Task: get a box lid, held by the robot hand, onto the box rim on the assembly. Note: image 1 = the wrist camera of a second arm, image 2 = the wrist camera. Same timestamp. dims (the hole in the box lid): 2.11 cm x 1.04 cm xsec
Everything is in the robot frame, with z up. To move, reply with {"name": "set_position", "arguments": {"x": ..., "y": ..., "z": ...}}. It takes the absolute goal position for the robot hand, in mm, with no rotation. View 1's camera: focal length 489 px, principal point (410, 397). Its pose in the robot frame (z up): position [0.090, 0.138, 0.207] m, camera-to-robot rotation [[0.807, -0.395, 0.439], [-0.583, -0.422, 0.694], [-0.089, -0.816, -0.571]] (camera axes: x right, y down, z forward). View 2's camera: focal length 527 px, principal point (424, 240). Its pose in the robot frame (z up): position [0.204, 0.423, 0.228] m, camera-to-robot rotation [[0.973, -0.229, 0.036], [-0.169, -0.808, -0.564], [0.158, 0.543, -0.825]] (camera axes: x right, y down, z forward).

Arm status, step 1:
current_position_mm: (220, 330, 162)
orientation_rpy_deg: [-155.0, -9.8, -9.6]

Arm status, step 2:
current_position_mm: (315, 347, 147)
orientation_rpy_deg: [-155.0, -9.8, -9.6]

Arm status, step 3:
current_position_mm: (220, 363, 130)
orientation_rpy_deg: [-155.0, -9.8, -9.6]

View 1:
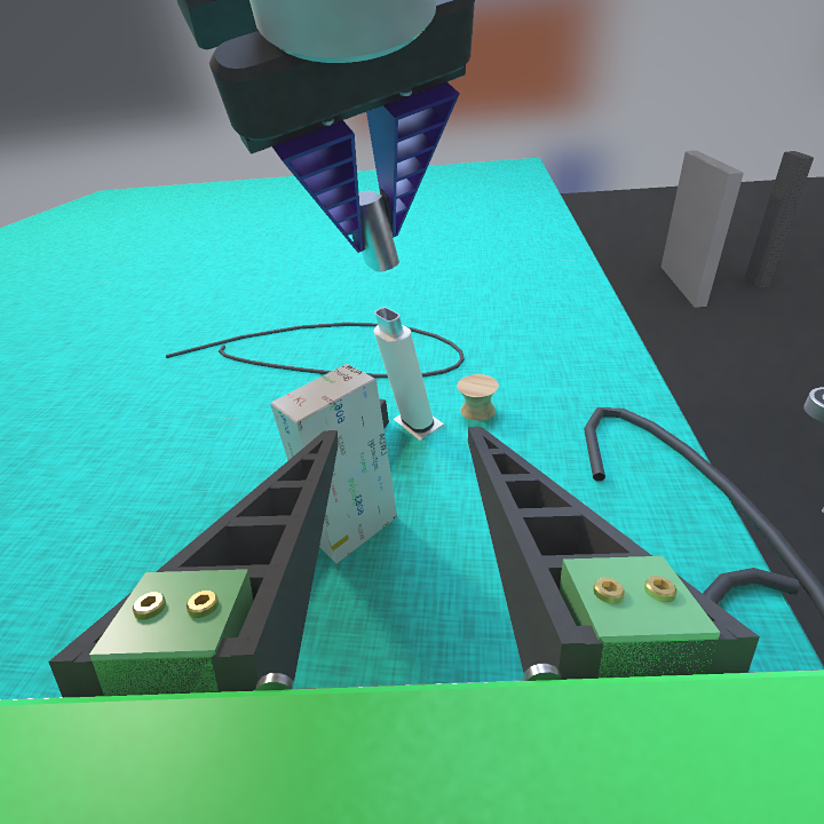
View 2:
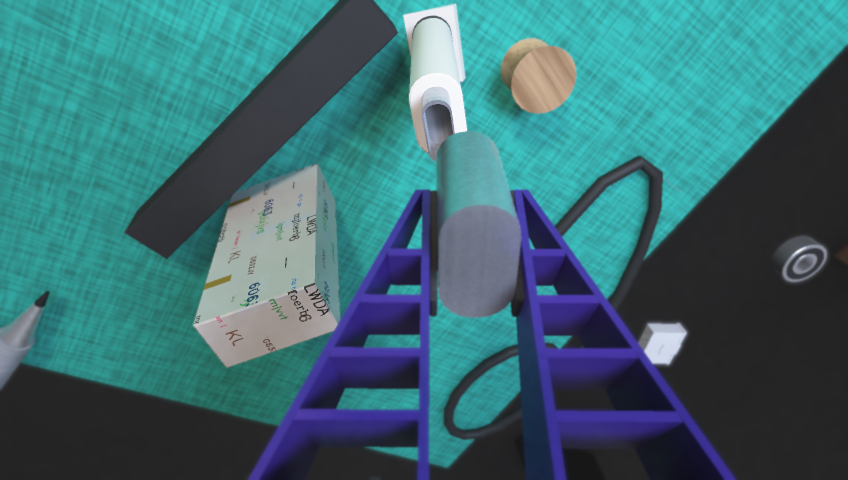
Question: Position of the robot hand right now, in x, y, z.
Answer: (220, 363, 130)
